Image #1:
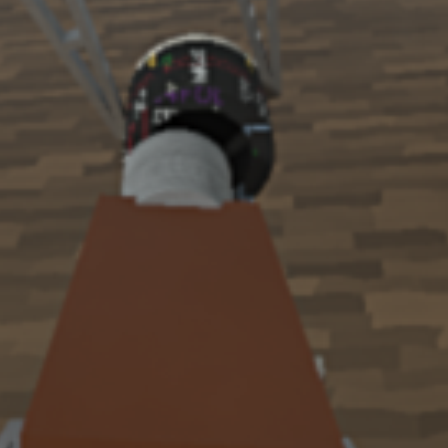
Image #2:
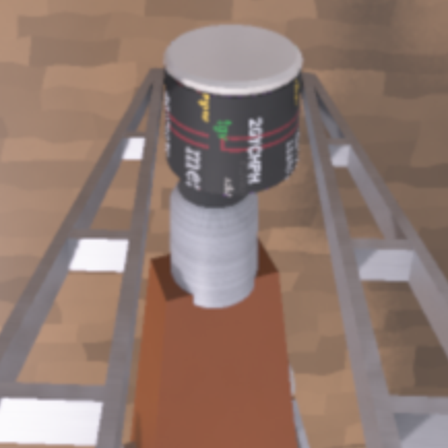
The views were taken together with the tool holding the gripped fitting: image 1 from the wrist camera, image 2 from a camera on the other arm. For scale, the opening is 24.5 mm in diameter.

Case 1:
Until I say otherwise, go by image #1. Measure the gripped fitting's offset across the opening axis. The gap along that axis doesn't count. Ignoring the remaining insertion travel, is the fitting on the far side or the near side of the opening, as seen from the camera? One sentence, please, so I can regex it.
It is on the near side.

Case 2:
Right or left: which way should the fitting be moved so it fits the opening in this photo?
right
